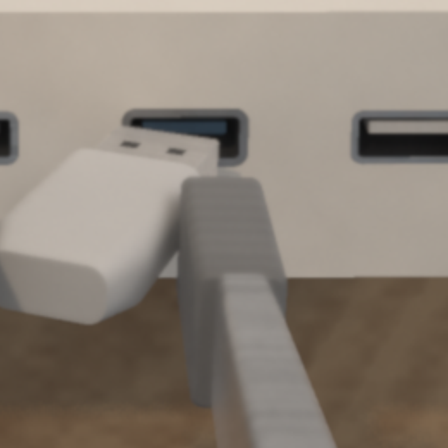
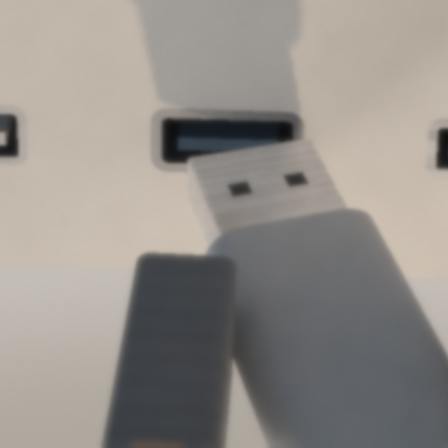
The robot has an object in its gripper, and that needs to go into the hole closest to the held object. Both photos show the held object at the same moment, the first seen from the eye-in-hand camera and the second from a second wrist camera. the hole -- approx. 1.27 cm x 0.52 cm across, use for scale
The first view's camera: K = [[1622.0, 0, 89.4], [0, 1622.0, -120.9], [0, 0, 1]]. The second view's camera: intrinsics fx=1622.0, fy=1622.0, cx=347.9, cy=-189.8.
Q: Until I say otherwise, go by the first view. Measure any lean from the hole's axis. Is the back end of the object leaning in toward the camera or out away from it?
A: toward
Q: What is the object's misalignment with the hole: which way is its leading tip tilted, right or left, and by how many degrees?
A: Right, 19 degrees
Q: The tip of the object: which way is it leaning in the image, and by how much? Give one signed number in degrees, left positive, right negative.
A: -19°
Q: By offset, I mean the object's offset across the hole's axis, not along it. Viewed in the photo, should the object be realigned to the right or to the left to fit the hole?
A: Right
